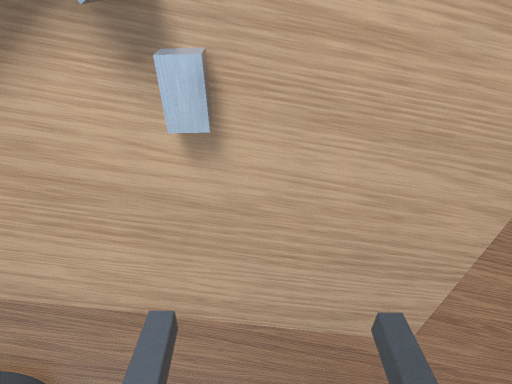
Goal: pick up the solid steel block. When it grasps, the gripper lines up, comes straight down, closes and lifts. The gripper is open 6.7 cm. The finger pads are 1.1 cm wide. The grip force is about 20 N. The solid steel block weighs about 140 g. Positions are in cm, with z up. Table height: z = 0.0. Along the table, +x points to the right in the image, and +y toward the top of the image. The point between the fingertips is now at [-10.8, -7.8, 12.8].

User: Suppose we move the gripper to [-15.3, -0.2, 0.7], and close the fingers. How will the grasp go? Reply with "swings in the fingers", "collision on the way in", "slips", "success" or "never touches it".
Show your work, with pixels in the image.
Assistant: Open fingertips: [113, 20] and [243, 24]
Their height above the table: 0.7 cm
Way in: clear.
Between the pads: nothing. They close 0.8 cm to the side of it.
Answer: never touches it

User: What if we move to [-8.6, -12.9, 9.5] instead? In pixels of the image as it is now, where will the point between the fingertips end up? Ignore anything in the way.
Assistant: [310, 320]

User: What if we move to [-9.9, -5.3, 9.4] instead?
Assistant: [296, 201]

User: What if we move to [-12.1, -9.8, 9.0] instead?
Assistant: [241, 273]

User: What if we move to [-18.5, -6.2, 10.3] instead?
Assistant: [66, 237]

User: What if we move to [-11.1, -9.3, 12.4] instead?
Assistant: [264, 335]

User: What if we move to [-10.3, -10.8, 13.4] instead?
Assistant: [285, 381]

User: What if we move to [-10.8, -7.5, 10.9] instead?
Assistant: [273, 270]
